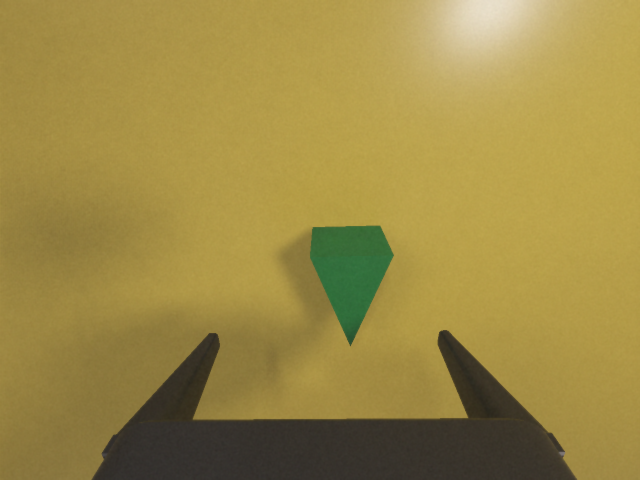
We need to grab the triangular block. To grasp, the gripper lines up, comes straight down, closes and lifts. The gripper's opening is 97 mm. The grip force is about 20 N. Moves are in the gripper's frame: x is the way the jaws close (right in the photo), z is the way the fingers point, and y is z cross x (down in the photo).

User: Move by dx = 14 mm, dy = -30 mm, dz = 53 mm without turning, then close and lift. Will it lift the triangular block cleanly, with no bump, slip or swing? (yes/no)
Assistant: no
